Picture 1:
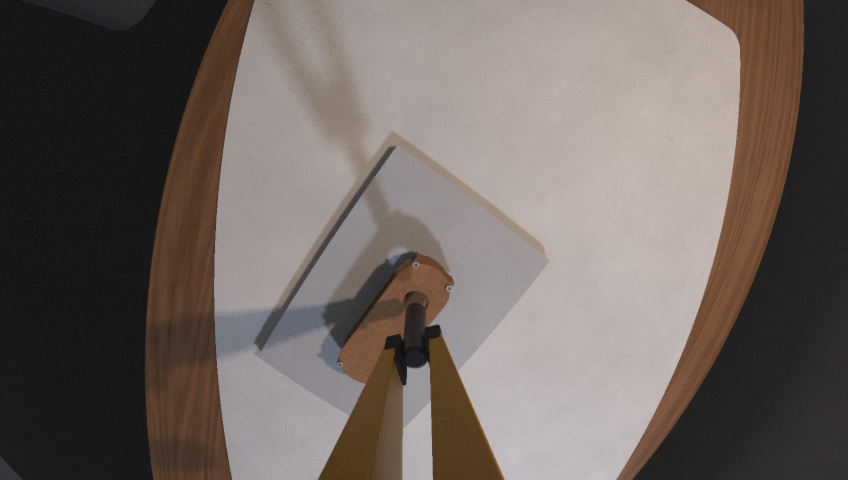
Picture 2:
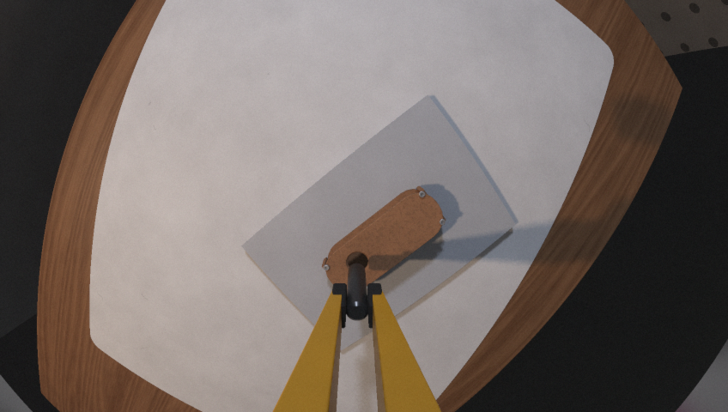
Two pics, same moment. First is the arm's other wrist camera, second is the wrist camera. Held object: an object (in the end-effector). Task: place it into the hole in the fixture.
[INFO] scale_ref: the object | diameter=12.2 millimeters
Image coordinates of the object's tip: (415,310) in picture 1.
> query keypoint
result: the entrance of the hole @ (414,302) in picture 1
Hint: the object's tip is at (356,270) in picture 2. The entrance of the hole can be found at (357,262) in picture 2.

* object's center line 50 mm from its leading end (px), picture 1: (415,349)
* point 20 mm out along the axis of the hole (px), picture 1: (414,314)
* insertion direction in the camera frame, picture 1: [0.00, -0.22, 0.98]
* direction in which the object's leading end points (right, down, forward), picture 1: [0.01, -0.22, 0.98]
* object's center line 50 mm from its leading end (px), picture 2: (357,304)
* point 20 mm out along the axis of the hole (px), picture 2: (358,273)
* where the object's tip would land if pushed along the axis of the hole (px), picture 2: (356,262)
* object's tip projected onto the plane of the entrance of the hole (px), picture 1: (415,302)
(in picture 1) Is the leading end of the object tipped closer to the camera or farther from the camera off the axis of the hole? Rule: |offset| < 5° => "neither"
neither
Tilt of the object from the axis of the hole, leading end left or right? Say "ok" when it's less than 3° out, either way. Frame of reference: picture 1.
ok
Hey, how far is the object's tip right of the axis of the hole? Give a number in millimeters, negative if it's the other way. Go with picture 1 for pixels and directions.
+0.8
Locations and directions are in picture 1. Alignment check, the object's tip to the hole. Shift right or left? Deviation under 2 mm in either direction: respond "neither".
neither
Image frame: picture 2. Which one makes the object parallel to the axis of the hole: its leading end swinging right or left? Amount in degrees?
0°
